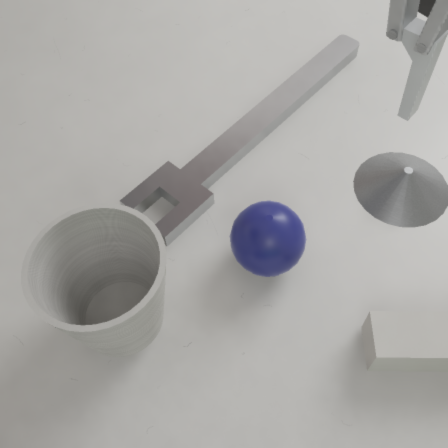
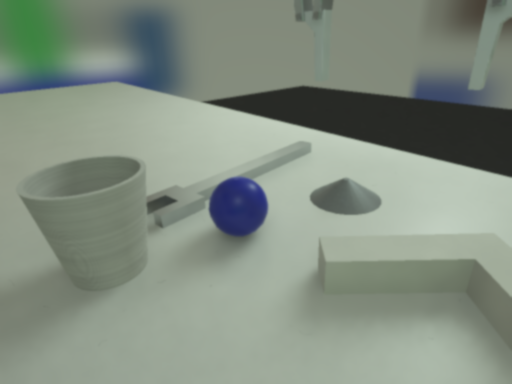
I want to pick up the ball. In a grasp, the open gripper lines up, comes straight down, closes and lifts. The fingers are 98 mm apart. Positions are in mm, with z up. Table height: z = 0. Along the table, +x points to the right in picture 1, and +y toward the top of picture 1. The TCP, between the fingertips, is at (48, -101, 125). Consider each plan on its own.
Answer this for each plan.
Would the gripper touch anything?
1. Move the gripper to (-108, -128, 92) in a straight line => No
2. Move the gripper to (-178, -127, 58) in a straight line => Yes
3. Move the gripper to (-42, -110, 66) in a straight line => No
